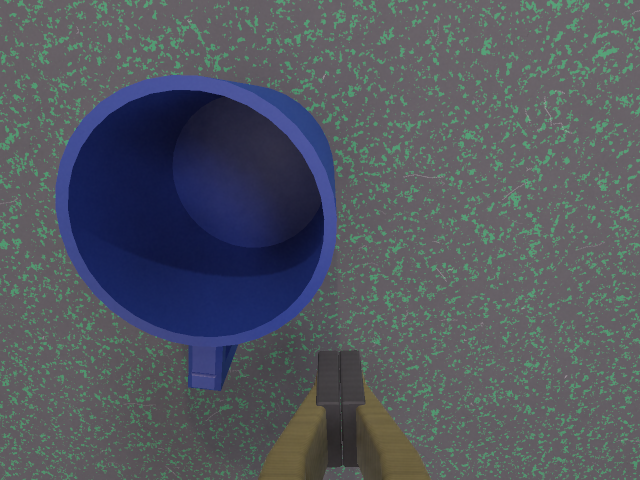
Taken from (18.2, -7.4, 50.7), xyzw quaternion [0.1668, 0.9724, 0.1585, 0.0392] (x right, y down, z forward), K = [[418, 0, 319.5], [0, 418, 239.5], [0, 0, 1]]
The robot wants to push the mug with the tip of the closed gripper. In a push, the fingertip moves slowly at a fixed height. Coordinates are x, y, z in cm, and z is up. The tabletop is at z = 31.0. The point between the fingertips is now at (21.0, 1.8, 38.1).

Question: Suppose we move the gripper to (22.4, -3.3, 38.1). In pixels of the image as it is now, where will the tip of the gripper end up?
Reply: (249, 267)

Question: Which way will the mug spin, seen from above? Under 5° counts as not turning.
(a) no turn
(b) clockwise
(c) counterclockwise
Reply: a
